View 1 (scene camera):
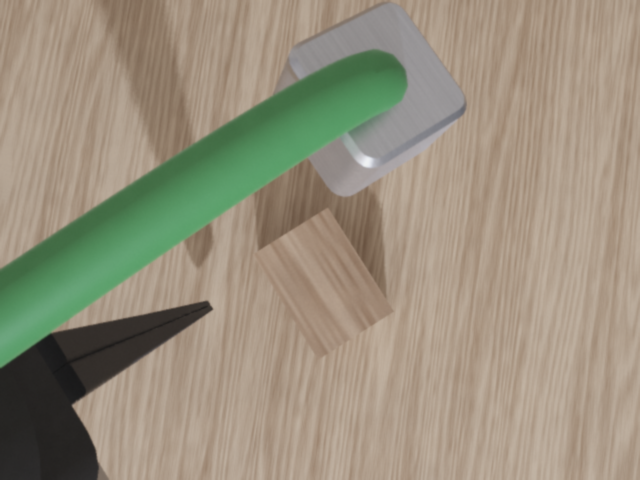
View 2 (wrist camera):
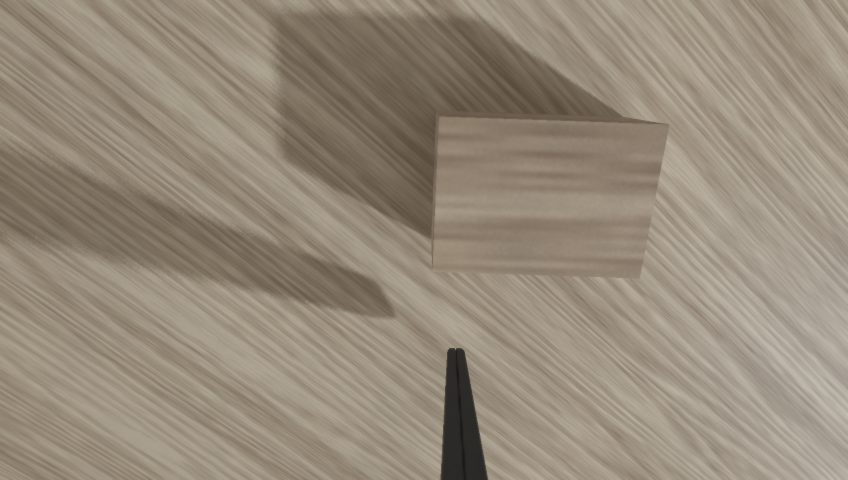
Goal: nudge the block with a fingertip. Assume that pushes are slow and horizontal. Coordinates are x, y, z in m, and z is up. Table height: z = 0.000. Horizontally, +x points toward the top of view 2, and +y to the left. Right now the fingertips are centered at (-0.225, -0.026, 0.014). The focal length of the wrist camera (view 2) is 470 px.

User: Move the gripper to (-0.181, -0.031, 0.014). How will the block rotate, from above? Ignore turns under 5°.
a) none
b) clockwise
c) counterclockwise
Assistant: b

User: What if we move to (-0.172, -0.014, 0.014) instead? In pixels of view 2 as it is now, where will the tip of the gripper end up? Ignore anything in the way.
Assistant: (415, 190)

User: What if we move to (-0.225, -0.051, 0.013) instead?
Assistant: (538, 356)

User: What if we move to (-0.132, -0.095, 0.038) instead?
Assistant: (828, 13)

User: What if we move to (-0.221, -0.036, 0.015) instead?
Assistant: (489, 348)

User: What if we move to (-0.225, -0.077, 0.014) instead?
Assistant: (624, 358)

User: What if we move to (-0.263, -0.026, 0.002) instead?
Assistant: (452, 433)
